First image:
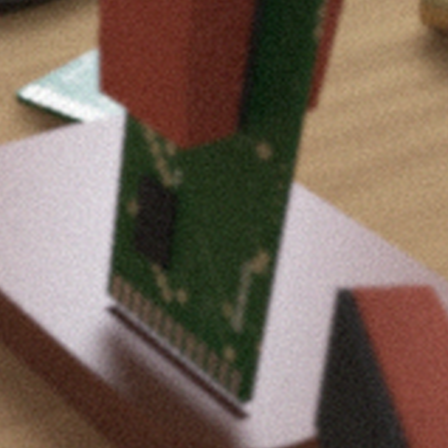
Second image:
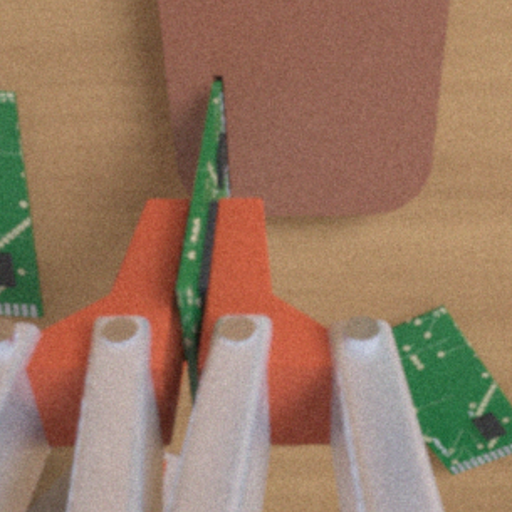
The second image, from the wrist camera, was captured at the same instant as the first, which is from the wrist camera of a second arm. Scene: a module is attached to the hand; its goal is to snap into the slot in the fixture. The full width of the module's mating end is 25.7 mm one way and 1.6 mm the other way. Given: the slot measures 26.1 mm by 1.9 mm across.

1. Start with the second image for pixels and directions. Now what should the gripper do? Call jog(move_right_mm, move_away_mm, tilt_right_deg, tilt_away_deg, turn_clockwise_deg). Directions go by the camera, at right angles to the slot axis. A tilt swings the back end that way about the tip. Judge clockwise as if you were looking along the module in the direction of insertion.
jog(0.1, 0.0, 0, 0, 0)

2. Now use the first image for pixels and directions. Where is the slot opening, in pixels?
(174, 359)

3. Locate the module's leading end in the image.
(175, 346)

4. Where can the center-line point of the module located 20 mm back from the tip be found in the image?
(196, 198)

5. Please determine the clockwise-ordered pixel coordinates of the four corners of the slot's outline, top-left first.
(102, 308), (114, 303), (252, 416), (239, 422)

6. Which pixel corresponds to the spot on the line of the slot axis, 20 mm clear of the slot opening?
(194, 213)

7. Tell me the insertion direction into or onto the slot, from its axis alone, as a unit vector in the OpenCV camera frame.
[-0.03, 0.79, 0.61]

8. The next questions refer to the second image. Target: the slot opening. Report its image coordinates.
(222, 137)

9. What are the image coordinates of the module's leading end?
(221, 142)

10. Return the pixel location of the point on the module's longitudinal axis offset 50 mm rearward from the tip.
(197, 315)

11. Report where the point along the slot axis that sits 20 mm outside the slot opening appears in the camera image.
(214, 193)

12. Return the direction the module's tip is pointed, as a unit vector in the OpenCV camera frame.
[0.00, -0.61, 0.79]

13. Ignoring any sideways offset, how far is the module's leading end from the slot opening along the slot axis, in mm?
1.9 mm

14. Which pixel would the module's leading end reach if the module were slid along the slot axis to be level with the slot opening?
(222, 137)

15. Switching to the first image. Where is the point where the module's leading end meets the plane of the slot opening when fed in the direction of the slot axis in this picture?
(173, 360)
